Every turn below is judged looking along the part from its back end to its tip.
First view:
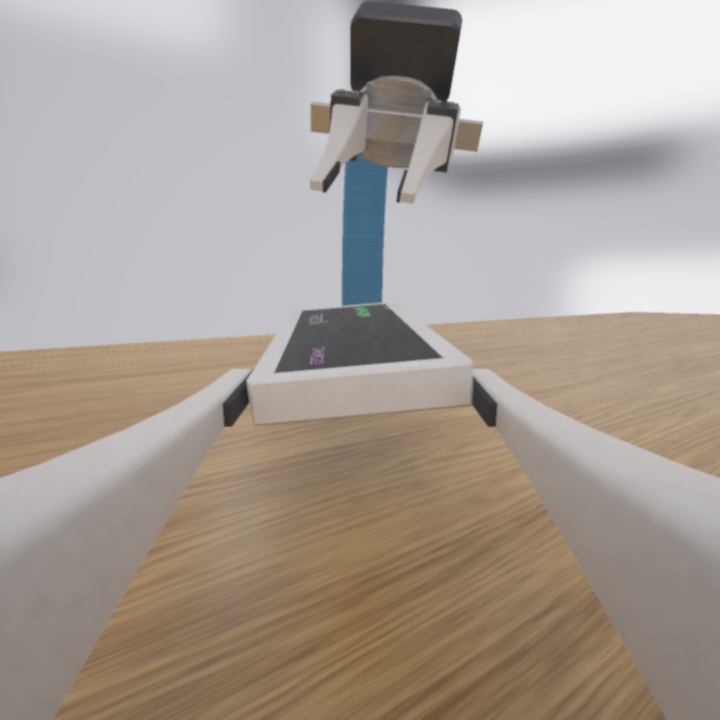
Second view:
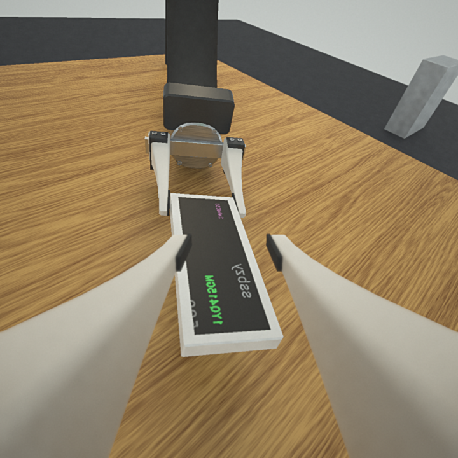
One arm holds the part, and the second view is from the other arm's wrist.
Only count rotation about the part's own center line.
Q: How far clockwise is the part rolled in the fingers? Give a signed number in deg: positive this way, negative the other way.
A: -4
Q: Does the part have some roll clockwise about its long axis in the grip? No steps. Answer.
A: No
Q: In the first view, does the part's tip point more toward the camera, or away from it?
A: Away
